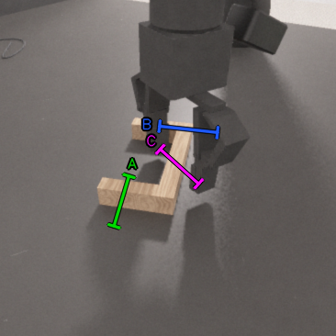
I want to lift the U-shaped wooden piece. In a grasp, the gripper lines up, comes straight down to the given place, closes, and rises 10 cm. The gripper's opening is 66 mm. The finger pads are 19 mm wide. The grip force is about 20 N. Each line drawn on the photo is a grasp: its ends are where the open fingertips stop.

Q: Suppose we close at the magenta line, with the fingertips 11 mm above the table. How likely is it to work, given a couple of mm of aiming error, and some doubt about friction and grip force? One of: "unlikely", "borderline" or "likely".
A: likely
